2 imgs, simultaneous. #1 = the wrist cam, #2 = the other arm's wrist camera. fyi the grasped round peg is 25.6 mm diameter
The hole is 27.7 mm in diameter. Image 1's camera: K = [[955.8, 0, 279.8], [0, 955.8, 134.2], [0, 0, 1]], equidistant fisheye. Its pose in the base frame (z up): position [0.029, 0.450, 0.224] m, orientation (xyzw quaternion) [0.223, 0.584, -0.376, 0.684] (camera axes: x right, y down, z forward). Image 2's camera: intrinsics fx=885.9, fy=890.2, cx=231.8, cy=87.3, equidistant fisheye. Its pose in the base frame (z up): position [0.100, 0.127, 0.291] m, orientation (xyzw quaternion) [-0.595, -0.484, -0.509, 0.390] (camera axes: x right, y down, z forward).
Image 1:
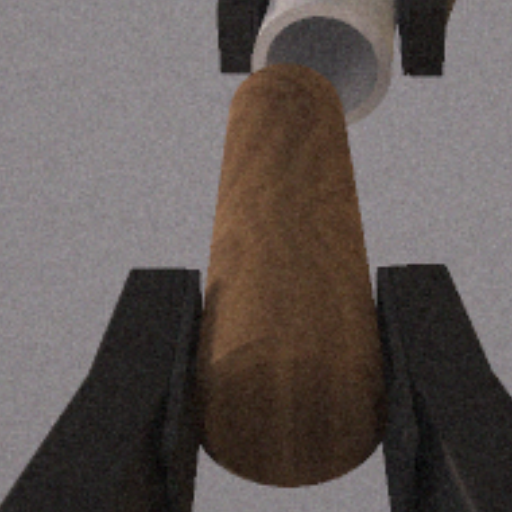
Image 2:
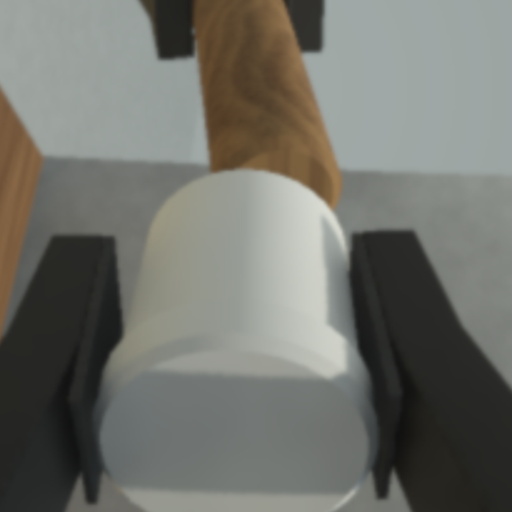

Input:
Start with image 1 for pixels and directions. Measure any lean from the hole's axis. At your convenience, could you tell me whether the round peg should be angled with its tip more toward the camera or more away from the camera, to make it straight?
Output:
Toward

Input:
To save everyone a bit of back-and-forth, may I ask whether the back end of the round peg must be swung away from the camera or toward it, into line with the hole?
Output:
Away

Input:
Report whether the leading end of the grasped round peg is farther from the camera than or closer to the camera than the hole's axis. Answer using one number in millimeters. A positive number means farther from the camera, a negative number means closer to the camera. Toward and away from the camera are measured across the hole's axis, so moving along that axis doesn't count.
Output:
+1.5

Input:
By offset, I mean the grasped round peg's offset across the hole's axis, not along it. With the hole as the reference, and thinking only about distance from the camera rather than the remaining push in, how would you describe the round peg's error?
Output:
Further from the camera than the target
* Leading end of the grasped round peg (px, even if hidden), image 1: [286, 114]
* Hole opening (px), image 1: [321, 68]
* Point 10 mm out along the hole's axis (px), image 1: [317, 87]
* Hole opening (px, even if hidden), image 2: [245, 258]
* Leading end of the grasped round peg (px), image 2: [279, 197]
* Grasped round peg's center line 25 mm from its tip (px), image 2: [264, 129]
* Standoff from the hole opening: 22.8 mm
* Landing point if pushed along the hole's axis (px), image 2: [279, 260]
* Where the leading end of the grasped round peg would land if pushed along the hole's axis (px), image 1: [297, 68]

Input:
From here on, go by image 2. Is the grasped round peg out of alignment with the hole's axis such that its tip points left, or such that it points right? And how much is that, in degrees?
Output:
8° right
